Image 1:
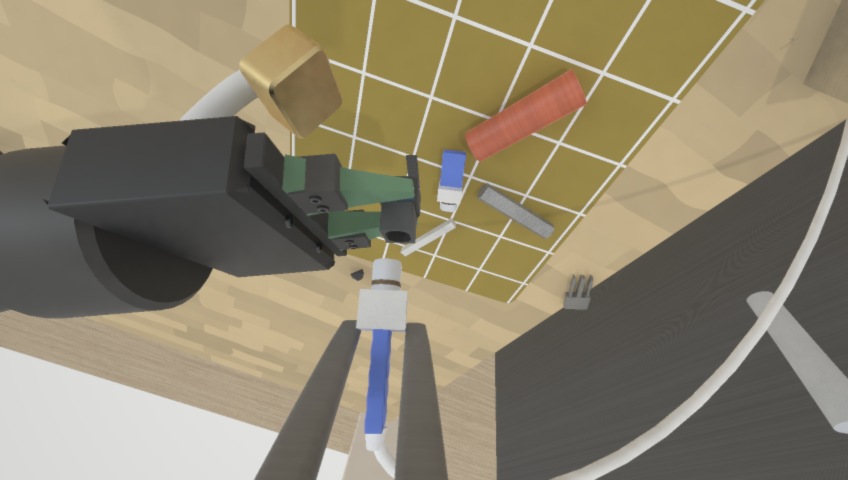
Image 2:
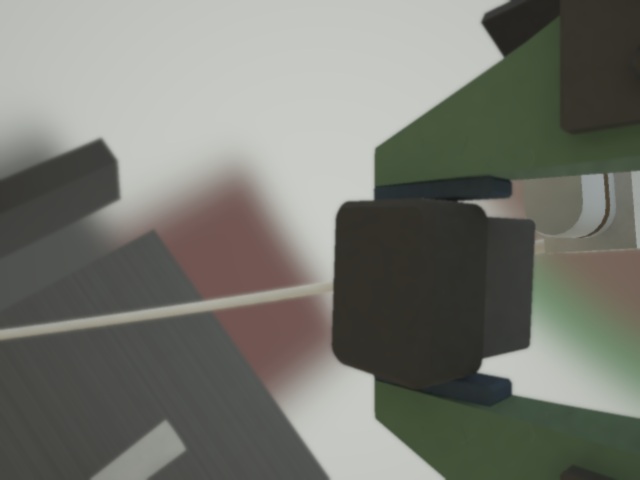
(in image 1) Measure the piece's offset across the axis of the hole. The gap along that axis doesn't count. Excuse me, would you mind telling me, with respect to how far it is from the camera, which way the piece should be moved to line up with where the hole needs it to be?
Farther from the camera
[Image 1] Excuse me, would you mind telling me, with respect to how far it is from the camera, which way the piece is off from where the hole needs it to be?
Too near the camera
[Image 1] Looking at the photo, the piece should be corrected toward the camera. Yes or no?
No
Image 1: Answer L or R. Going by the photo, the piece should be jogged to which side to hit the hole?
R
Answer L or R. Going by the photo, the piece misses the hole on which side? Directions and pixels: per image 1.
L
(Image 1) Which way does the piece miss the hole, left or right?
left
